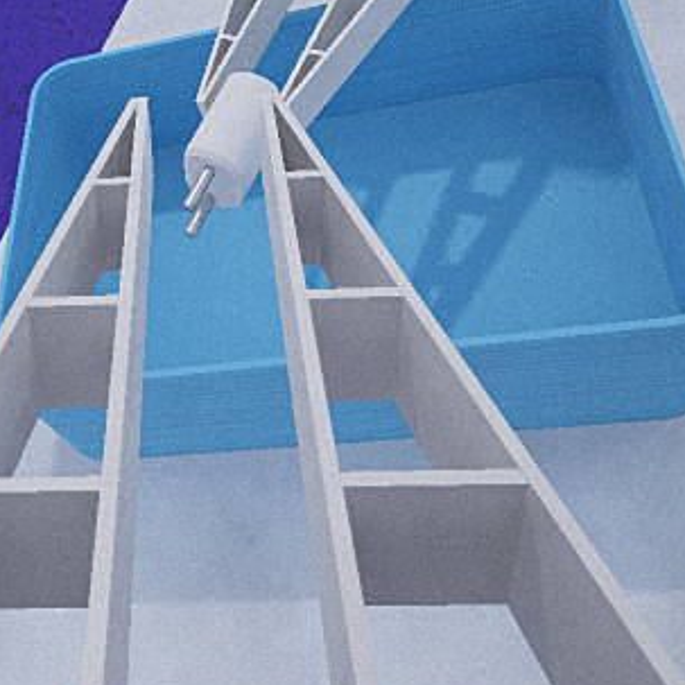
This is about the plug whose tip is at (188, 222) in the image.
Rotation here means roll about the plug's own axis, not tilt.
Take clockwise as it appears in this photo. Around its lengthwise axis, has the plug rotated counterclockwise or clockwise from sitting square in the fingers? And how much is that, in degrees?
clockwise, 17°
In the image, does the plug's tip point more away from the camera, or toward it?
toward
